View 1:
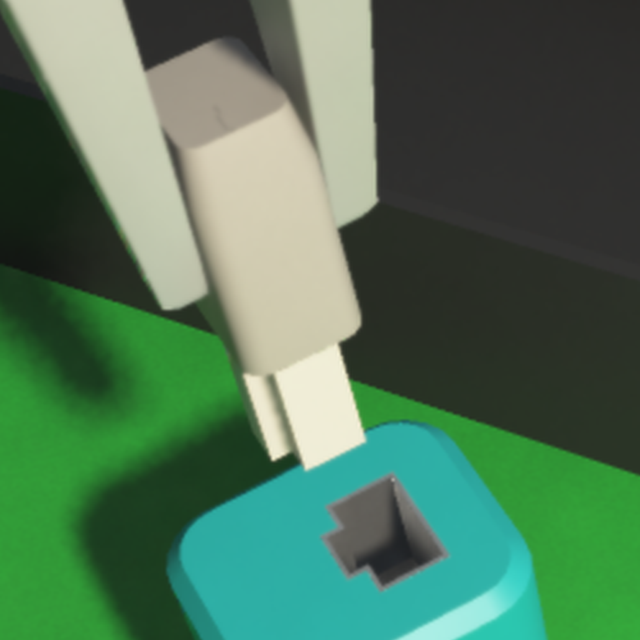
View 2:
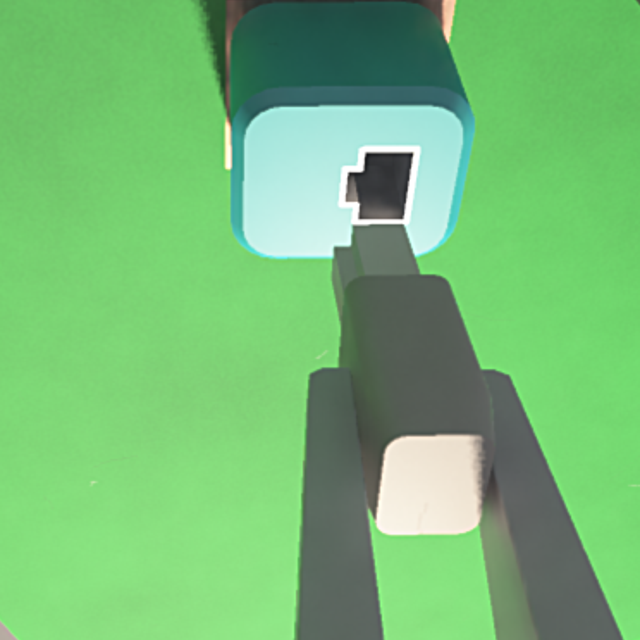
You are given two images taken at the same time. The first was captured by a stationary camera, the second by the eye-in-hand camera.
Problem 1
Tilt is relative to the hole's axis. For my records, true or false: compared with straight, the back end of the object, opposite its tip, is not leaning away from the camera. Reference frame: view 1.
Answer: False
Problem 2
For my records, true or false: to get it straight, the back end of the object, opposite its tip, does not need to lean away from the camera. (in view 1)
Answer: True
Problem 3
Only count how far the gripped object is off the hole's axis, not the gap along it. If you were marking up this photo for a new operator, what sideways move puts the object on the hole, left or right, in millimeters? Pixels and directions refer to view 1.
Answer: Right, 4 mm
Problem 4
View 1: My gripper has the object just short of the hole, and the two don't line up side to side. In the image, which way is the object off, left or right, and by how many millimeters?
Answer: Left, 4 mm
